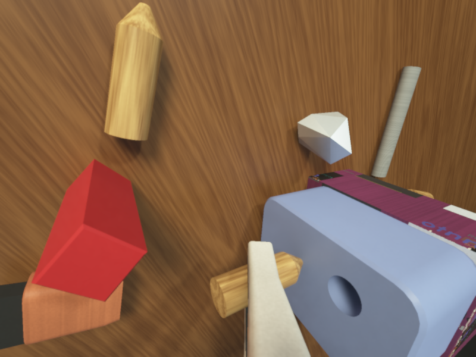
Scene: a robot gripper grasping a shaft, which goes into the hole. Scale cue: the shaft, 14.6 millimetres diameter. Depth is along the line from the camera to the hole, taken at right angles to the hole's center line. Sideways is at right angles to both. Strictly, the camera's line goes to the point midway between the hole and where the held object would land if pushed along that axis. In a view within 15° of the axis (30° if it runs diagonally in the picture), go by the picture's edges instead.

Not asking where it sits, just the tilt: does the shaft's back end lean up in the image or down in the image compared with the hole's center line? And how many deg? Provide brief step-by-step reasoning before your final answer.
Tip at [300, 261]
30 mm back along its center line: [246, 284]
If it were straight, that would be at [245, 283]
The difference has a component of 2.0 px down in the image
At about 2.65 px/mm, that's 2.0 / 2.65 = 0.8 mm
Its back end leans asin(0.8 / 30) = 2° that way, so its tip points up in the image
Final answer: down, 2°
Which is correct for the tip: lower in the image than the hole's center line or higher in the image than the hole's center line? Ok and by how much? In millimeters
higher, 18.2 mm
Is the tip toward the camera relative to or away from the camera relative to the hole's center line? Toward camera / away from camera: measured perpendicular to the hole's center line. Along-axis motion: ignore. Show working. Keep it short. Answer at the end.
Tip at [300, 261], hole at [343, 295]
Gap along the axis ≈ 0.2 mm
Pushed straight in, it lands at [300, 261]
Its miss has a component of 21.5 px away from the camera
Scale that way ≈ 1.45 px/mm
Offset = 21.5 / 1.45 = 14.8 mm
Final answer: away
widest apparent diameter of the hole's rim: 47 px
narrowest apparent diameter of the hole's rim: 25 px
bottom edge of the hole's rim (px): [355, 316]
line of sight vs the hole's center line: 50°
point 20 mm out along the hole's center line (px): [304, 316]
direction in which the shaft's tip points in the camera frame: [0.87, -0.14, 0.48]
